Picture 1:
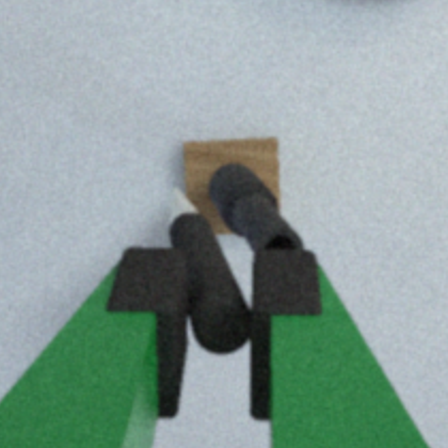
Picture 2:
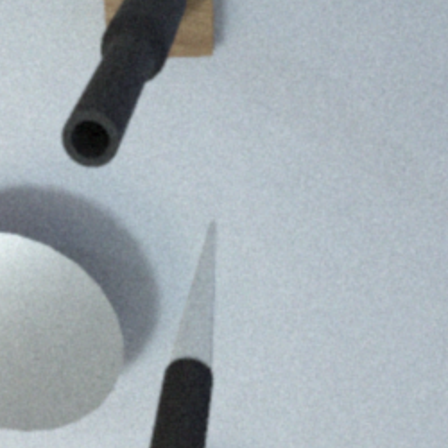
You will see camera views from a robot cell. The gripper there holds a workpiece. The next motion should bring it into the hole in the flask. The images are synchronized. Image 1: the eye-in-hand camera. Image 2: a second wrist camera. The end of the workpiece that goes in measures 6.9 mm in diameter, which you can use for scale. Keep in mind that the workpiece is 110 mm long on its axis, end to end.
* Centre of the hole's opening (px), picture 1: (280, 250)
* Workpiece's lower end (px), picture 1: (175, 191)
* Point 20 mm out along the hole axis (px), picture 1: (294, 270)
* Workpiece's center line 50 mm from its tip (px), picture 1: (190, 232)
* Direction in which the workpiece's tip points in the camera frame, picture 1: [-0.14, -0.19, 0.97]
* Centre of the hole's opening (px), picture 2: (90, 139)
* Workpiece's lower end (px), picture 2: (213, 223)
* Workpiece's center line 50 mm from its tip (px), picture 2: (188, 378)
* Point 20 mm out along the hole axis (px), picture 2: (68, 184)
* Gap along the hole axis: 3 mm
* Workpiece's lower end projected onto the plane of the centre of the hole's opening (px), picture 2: (214, 216)
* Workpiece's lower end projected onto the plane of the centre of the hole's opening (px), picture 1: (175, 189)
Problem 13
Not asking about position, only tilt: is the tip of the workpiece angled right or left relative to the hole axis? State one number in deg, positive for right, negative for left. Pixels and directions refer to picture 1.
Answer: 0
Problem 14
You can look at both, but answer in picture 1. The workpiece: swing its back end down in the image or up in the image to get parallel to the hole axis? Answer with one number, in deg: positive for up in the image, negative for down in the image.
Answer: 0
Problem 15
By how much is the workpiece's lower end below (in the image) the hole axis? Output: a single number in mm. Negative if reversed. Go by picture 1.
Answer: -15
